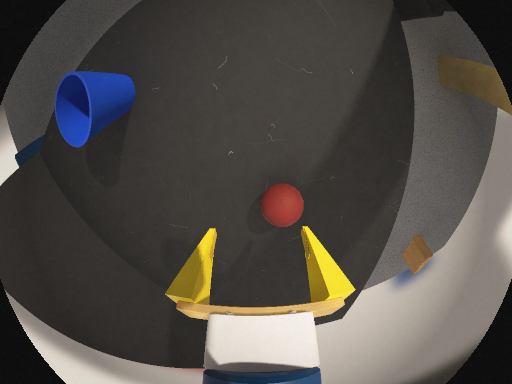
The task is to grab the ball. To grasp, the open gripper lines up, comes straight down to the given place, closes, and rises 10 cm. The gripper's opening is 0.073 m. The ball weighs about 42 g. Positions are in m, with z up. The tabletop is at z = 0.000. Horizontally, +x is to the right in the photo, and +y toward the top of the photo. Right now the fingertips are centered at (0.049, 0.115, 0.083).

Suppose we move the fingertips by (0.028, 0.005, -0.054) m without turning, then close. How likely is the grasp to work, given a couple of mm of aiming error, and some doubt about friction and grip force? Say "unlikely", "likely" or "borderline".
unlikely

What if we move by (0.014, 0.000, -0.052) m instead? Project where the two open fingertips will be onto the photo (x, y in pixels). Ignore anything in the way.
(236, 194) and (303, 192)

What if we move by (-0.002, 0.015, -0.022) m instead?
(215, 200) and (296, 199)
